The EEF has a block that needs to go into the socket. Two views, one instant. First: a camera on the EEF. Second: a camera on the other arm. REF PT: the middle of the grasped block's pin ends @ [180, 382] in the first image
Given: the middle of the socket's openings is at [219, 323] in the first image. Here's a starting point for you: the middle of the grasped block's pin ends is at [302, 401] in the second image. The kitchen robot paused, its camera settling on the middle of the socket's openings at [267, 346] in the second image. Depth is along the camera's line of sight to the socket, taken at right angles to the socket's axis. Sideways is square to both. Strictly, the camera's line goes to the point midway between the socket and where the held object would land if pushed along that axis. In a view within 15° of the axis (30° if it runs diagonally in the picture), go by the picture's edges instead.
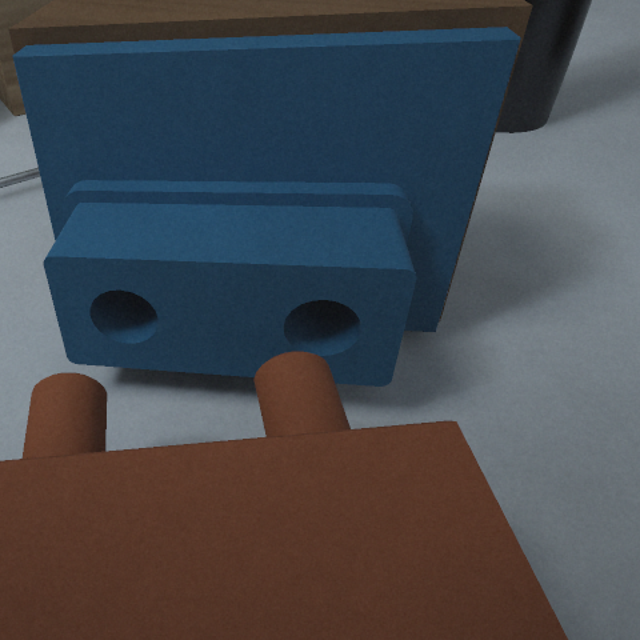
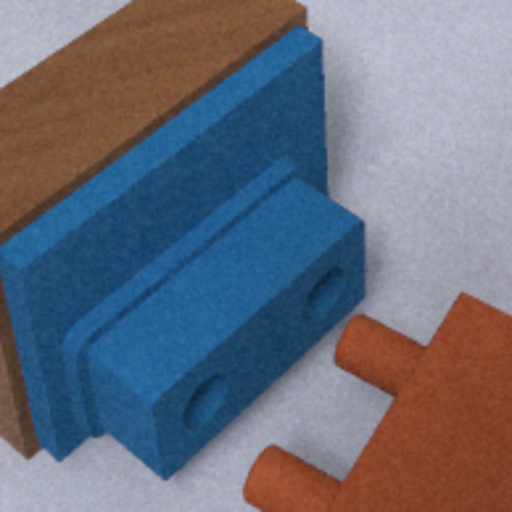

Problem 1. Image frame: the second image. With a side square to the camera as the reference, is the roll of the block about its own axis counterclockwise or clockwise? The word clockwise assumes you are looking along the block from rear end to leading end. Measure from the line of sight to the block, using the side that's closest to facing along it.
clockwise

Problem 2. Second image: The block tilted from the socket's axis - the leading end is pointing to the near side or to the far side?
near side

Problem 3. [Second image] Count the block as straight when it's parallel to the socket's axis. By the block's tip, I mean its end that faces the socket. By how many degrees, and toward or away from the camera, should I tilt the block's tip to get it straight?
11 degrees, away from the camera.

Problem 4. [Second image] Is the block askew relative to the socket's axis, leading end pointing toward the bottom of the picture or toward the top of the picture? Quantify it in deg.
down, 8°

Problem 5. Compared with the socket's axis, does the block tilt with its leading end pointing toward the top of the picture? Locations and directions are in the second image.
no

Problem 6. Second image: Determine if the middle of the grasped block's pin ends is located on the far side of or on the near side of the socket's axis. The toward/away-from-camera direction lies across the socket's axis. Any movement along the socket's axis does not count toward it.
near side

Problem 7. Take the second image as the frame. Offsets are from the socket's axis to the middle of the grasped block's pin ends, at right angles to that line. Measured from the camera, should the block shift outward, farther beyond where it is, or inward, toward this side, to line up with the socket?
Outward

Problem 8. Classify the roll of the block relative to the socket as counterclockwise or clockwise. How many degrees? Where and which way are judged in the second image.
0°

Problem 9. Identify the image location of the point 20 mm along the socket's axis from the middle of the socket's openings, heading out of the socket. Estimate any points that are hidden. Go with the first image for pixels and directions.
[201, 448]

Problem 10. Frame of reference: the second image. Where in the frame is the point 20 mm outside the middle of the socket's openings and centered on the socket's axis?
[364, 420]

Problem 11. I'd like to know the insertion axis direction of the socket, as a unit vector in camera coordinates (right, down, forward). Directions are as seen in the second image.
[-0.74, -0.38, 0.55]

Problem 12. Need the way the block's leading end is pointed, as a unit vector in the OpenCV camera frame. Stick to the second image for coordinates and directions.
[-0.87, -0.36, 0.34]

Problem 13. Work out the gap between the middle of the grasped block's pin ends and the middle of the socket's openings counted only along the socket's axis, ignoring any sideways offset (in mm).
11.0 mm

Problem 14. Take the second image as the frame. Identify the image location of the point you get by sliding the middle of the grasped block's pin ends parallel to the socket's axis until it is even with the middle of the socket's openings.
[250, 361]

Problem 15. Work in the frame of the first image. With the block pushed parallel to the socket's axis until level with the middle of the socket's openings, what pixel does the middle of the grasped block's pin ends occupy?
[192, 321]

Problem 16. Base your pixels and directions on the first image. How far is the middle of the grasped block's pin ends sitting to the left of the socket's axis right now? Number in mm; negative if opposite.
+3.6
